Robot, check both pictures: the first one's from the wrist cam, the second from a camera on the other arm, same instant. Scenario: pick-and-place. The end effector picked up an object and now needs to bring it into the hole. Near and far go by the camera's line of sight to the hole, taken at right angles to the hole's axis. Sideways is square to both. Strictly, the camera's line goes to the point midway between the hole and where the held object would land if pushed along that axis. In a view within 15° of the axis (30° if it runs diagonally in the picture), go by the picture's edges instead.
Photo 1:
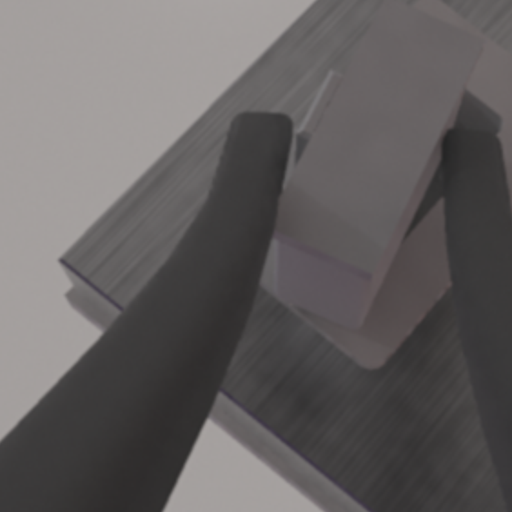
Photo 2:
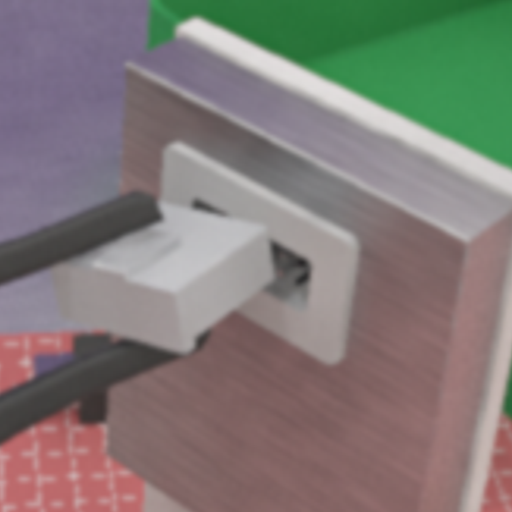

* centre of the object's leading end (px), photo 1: (363, 216)
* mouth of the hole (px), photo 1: (402, 171)
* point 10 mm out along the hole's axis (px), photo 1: (408, 131)
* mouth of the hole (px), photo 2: (248, 254)
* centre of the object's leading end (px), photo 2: (213, 239)
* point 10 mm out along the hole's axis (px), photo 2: (200, 285)
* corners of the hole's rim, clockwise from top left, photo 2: (192, 195), (312, 262), (306, 315), (188, 248)
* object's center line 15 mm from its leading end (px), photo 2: (141, 287)
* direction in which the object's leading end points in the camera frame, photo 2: [0.59, -0.38, 0.71]
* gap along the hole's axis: 0.6 mm
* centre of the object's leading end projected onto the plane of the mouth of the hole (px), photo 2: (216, 237)
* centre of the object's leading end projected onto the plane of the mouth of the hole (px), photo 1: (362, 218)
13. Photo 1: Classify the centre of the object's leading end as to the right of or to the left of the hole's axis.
left
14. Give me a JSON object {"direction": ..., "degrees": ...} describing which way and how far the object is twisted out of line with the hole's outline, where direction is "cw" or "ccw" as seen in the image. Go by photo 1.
{"direction": "ccw", "degrees": 15}
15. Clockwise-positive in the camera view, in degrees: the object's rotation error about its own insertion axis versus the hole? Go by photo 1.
-15°
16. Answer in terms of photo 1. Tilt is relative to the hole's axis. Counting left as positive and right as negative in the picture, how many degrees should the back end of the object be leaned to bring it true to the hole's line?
2°
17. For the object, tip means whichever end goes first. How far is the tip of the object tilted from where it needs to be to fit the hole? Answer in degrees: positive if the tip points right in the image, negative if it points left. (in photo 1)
-2°
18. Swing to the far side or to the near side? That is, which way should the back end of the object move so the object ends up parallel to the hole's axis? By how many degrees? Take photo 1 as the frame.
1 deg to the near side
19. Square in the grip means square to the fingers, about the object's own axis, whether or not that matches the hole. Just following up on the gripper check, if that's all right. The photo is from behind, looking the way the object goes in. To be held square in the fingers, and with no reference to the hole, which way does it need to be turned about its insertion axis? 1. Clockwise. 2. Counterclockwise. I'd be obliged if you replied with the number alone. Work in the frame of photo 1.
2
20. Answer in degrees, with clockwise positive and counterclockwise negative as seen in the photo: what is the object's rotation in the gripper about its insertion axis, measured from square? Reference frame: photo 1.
+21°
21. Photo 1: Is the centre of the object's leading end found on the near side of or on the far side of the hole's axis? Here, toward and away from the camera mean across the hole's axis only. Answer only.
near side
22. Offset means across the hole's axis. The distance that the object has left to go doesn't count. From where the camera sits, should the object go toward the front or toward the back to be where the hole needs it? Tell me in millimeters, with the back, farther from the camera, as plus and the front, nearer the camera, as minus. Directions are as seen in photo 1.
+5.1 mm
